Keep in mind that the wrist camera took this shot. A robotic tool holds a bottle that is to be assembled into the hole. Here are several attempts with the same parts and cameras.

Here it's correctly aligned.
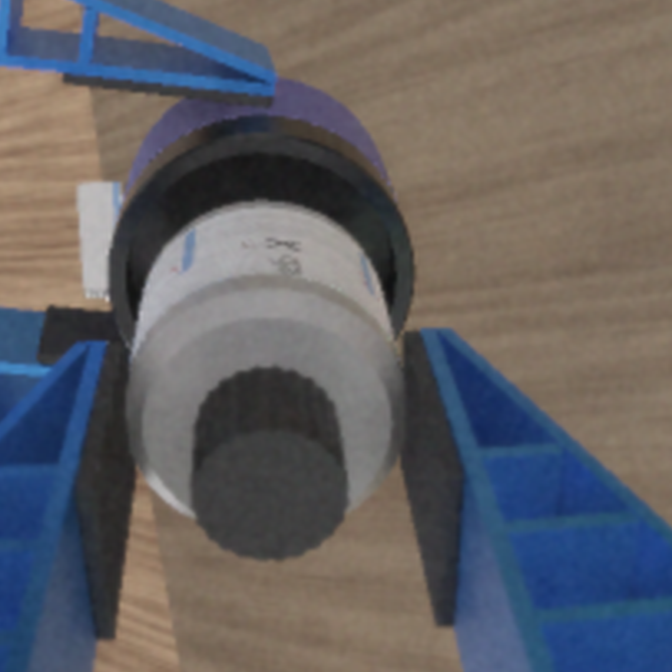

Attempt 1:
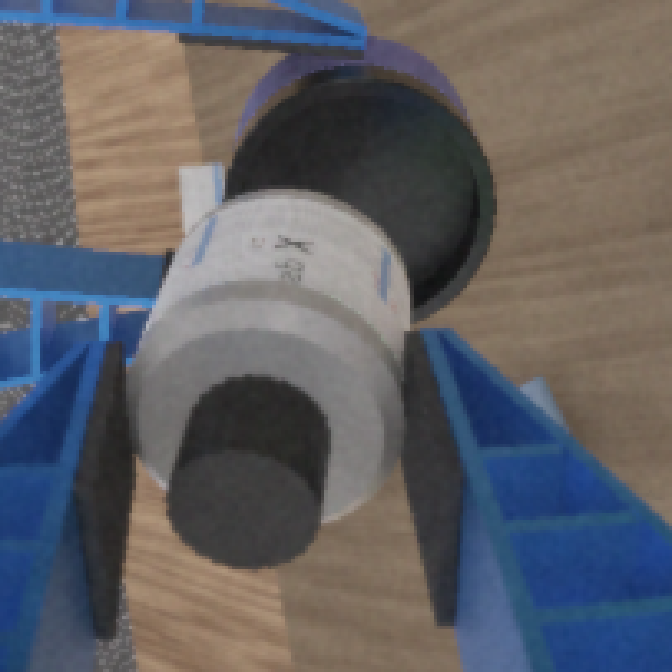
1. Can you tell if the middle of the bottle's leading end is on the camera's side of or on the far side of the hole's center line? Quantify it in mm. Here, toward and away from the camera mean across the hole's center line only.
1 mm to the camera's side
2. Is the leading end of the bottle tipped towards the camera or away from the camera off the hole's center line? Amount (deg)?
6 degrees towards
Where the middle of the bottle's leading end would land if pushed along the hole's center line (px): (296, 209)
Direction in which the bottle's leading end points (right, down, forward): [0.12, -0.47, 0.88]

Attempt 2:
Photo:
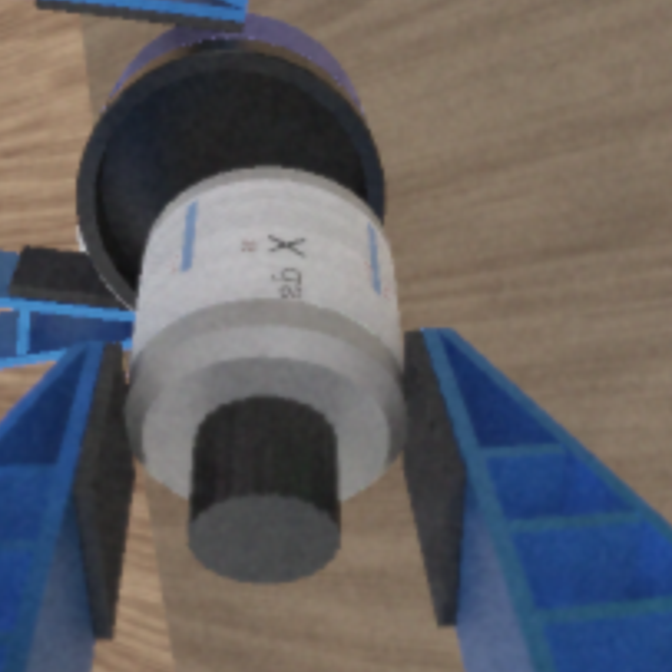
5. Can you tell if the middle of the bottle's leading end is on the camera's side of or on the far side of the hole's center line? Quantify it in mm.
3 mm to the far side
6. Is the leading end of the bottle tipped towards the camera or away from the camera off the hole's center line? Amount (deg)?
20 degrees towards
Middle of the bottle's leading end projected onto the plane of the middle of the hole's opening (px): (267, 225)
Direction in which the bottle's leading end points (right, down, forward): [0.01, -0.65, 0.76]

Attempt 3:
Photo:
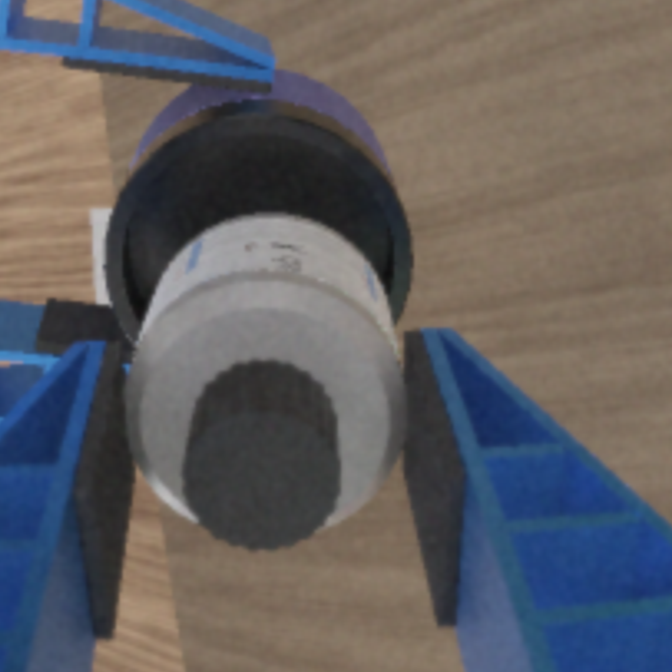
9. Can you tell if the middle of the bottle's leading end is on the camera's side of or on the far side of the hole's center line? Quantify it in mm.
5 mm to the far side
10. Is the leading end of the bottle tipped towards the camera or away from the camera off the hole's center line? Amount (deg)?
3 degrees away
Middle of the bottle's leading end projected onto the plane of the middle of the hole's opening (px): (270, 300)
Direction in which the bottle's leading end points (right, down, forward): [0.02, -0.30, 0.95]

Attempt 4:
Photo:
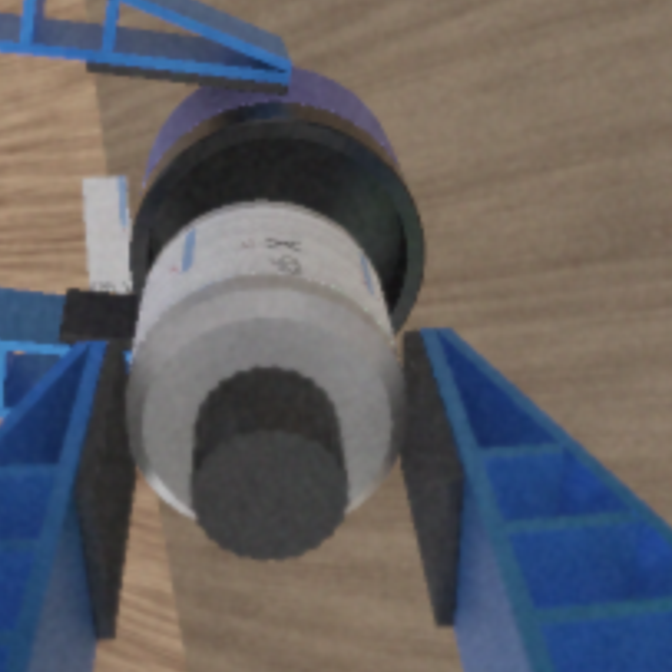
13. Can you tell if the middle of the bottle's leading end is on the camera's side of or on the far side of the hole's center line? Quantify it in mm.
0 mm
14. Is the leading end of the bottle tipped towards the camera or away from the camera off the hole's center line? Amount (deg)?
0 degrees
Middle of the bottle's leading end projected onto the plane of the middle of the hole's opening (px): (260, 263)
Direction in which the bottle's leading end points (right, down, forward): [-0.02, -0.38, 0.92]

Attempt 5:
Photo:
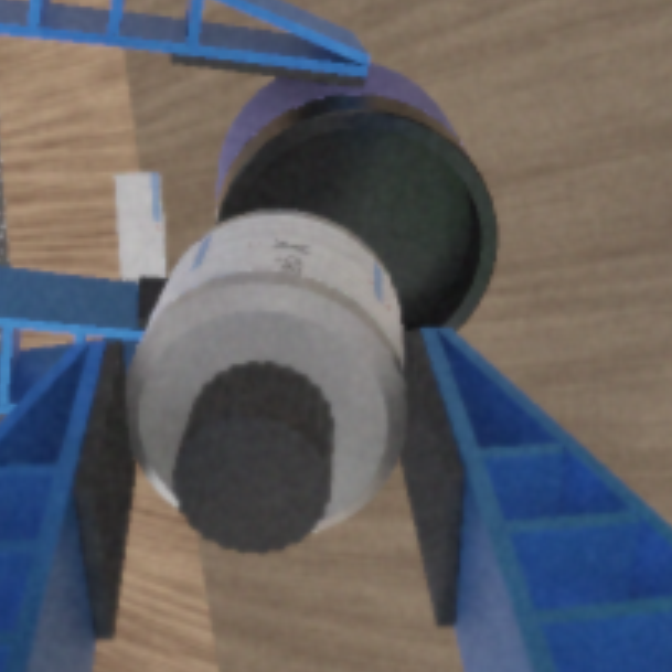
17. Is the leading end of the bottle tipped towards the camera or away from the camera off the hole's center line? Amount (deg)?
4 degrees away
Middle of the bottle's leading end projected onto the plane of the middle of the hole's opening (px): (277, 257)
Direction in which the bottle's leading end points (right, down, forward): [0.08, -0.32, 0.94]
